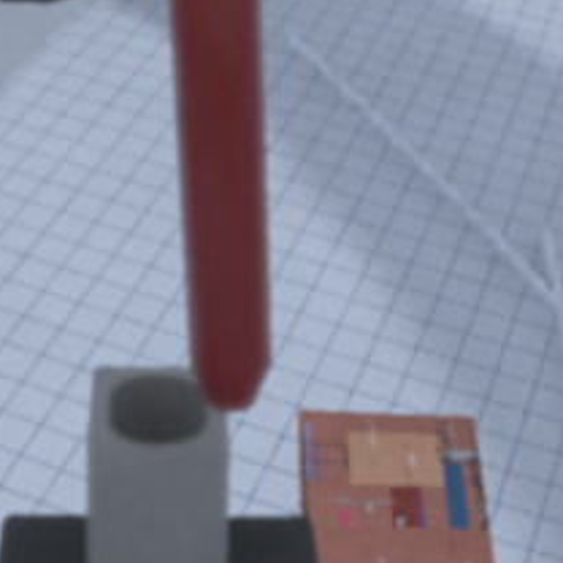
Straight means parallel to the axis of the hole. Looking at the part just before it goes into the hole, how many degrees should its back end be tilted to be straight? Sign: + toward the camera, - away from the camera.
-4°

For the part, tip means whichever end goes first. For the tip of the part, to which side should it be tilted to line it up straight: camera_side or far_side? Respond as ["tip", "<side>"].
["tip", "camera_side"]

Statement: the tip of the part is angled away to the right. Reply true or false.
true

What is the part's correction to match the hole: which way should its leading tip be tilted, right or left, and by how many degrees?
Left, 4 degrees

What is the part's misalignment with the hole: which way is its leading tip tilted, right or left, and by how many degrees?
Right, 4 degrees

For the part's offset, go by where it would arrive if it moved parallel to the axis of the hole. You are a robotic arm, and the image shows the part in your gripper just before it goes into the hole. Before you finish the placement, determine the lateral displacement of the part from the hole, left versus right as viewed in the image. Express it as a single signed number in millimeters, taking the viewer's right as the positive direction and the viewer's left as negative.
+6 mm

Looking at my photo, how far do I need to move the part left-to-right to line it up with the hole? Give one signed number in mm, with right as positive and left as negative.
-6 mm

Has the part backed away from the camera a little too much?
No
